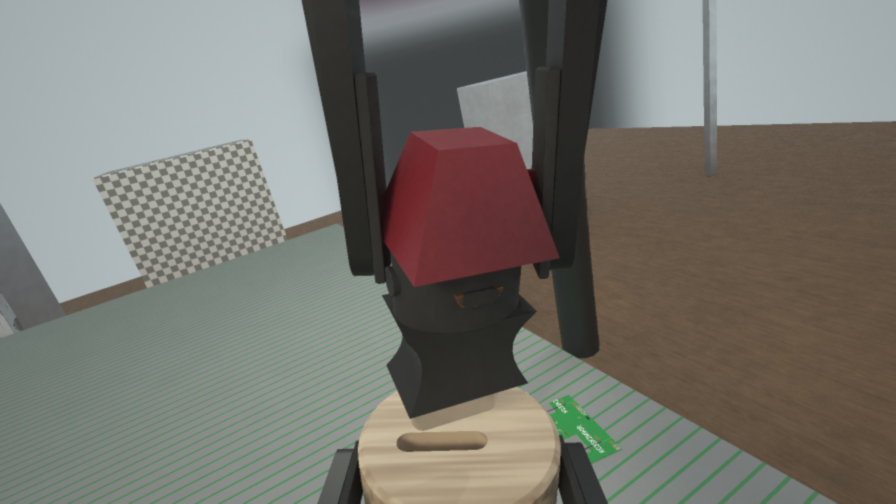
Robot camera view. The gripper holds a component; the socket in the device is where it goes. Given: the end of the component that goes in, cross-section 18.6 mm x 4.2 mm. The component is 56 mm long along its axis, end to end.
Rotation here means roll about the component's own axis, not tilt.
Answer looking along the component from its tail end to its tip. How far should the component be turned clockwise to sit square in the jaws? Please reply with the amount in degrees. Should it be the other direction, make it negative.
22
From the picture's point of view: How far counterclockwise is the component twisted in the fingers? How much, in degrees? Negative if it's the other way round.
22
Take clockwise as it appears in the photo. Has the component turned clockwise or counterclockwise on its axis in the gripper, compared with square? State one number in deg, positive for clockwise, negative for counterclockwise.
-22
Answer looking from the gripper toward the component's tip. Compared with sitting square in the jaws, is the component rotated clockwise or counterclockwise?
Counterclockwise
